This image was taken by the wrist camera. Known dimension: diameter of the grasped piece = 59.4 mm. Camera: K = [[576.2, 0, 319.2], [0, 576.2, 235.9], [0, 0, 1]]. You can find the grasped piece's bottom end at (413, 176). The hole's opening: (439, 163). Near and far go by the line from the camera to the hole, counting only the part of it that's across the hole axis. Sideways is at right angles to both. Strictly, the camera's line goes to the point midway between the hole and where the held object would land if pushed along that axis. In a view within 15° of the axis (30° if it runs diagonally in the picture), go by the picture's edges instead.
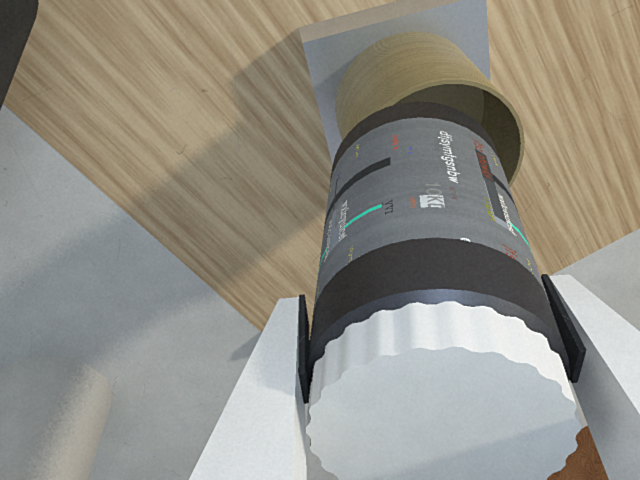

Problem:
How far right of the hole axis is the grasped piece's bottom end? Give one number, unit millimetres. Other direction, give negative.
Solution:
-10.2
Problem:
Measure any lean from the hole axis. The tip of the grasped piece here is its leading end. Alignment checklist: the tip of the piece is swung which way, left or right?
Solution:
right
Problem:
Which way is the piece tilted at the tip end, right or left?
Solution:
Right
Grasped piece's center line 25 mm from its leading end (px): (417, 215)
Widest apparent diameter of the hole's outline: 170 px
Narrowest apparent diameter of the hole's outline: 138 px
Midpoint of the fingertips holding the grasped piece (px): (421, 299)
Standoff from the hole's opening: 5.2 mm
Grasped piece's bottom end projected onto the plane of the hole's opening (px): (410, 169)
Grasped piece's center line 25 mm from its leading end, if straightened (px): (431, 215)
